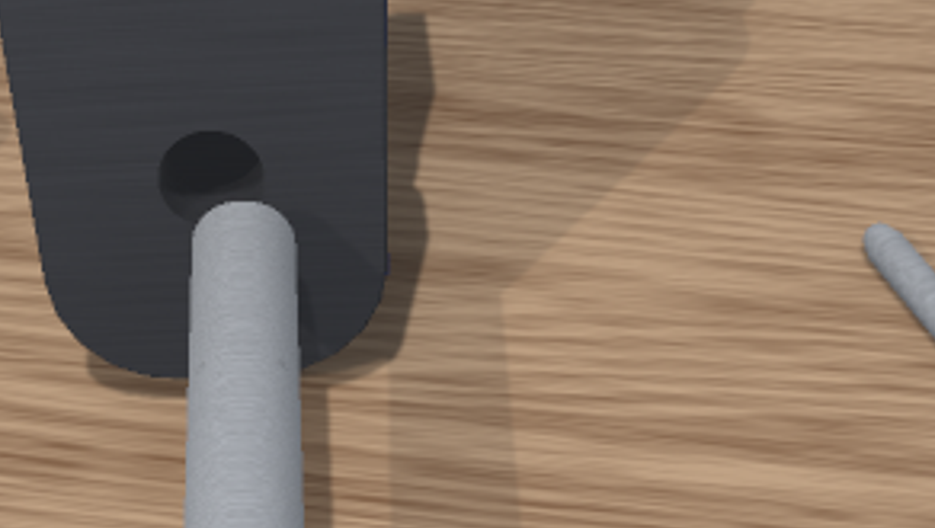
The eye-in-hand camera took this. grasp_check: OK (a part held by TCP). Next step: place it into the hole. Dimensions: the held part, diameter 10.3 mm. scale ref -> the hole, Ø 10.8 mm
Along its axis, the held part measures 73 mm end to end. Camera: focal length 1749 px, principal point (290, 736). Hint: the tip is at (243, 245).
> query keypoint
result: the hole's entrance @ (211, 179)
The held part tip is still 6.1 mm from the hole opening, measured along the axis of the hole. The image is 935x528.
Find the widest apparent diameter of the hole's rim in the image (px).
108 px
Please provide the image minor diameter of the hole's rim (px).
96 px
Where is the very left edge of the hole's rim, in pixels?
(157, 178)
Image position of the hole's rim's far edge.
(211, 227)
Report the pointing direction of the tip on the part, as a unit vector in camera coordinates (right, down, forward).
[-0.02, -0.79, 0.62]
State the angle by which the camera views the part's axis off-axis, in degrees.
36°
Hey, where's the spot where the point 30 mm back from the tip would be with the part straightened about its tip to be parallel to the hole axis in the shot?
(242, 437)
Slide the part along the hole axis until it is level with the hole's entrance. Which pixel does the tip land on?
(243, 211)
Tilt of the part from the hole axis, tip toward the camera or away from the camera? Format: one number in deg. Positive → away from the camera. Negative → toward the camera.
-3
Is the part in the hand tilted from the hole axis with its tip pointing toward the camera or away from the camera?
Toward
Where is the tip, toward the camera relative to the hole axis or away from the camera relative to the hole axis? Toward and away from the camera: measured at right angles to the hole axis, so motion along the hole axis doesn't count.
Away
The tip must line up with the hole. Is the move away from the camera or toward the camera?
Toward
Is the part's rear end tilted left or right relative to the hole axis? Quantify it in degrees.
0°
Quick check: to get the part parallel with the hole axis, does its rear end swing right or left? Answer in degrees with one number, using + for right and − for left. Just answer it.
0
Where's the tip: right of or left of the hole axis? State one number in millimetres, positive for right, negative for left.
+3.3
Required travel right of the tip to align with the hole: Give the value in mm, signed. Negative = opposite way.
-3.3
